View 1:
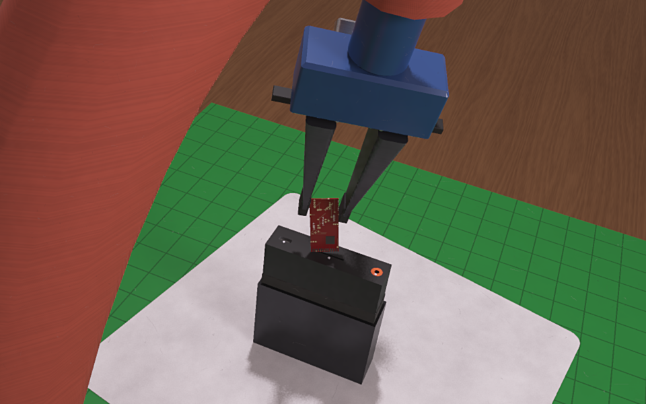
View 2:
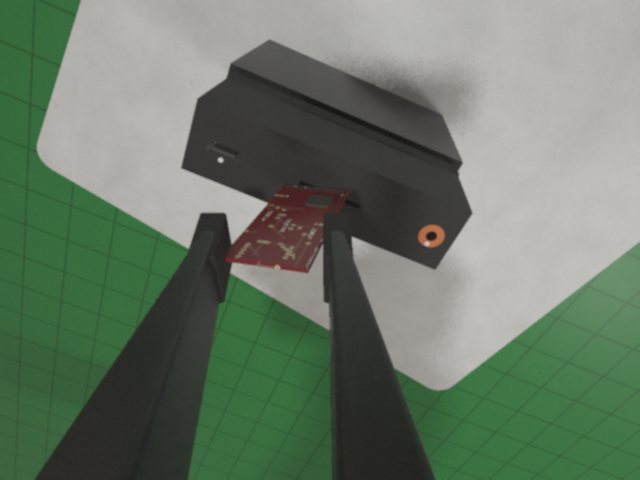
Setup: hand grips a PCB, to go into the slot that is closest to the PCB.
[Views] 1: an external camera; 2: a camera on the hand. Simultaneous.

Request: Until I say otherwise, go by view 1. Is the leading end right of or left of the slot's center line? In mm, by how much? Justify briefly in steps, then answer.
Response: Leading end at (324, 251), slot at (330, 255)
Gap along the axis ≈ 1.8 mm
Pushed straight in, it lands at (324, 252)
Its miss has a component of 6.2 px left
Scale that way ≈ 1.07 px/mm
Offset = 6.2 / 1.07 = 5.8 mm
So: left, 5.8 mm
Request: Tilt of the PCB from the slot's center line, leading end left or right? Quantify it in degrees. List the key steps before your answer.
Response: Leading end at (324, 251)
50 mm back along its center line: (324, 208)
If it were straight, that would be at (331, 210)
The difference has a component of 7.5 px left
At about 1.13 px/mm, that's 7.5 / 1.13 = 6.6 mm
Its rear end leans asin(6.6 / 50) = 8° that way, so its leading end points right
So: right, 8°
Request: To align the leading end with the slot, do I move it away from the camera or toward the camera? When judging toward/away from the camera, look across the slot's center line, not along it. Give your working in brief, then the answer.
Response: View 1: leading end at (324, 251), slot at (330, 255)
View 2: leading end at (316, 188), slot at (329, 194)
Let g be the gap along the axis, d the offset away from view 1's camera, and s the offset to the right in view 1
s ≈ -5.7 mm
In view 1 it looks 3.0 mm out along the axis: 0.74 g + 0.68 d = 3.0
In view 2 it looks -1.1 mm out along the axis: 0.43 g - 0.9 d - 0.07 s = -1.1
Solving: g = 1.8 mm, d = 2.5 mm
So: toward
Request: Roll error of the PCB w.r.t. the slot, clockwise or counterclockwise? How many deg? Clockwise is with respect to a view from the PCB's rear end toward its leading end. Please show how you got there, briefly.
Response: Across its leading end, its midline runs from (310, 251) to (338, 251)
Matched to the slot, that would run from (311, 248) to (338, 254)
So it's rolled about 21° counterclockwise
So: counterclockwise, 21°
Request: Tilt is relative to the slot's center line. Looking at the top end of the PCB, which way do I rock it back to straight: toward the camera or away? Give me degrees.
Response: Toward the camera, 2°
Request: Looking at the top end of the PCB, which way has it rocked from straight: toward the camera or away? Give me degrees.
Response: Away from the camera, 2°
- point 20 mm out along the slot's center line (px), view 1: (333, 239)
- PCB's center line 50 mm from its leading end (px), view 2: (275, 247)
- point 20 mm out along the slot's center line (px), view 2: (324, 217)
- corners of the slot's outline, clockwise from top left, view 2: (300, 180), (360, 204), (358, 208), (298, 184)
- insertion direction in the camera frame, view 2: [0.11, -0.51, 0.85]
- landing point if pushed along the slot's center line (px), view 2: (316, 187)
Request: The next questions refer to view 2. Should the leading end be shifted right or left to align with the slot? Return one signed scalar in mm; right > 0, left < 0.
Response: 6.0
